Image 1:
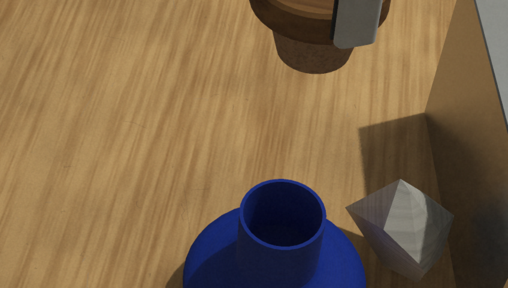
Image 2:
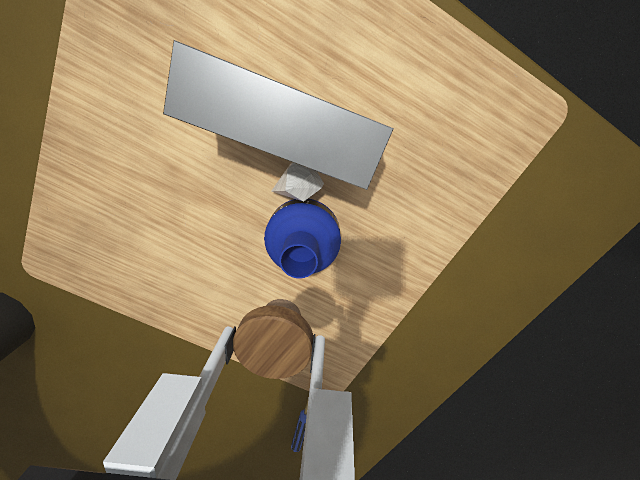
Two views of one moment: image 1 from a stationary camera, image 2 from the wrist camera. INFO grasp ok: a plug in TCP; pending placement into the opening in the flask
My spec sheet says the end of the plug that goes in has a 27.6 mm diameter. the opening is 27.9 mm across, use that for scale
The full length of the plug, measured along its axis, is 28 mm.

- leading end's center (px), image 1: [313, 48]
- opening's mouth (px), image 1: [282, 213]
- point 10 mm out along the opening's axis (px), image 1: [285, 196]
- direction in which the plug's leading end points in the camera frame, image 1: [-0.04, 0.68, 0.74]
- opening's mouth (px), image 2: [298, 261]
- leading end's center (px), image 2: [282, 315]
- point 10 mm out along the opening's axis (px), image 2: [297, 267]
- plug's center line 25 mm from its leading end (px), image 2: [273, 346]
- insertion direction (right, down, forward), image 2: [0.02, -0.40, 0.92]
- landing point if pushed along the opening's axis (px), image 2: [294, 256]
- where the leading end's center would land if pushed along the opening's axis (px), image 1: [291, 203]
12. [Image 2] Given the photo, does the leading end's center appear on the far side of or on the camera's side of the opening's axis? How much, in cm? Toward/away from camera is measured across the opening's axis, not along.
camera's side, 0.39 cm
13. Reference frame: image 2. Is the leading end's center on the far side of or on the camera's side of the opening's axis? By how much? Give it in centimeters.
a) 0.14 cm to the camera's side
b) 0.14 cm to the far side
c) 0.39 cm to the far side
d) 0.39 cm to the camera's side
d
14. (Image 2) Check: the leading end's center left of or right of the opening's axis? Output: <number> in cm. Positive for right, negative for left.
-0.36
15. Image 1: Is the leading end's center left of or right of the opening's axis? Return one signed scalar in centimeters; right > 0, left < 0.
0.27
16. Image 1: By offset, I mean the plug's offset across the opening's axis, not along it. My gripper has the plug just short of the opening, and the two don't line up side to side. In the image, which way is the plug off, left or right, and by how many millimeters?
Right, 2.7 mm
